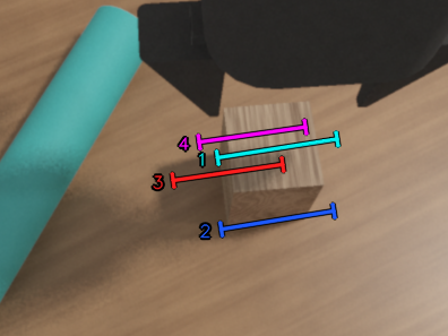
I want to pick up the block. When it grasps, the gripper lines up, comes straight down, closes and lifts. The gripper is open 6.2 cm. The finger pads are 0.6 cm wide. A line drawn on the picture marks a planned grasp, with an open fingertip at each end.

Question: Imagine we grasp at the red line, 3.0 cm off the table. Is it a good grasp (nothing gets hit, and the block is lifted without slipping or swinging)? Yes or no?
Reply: No
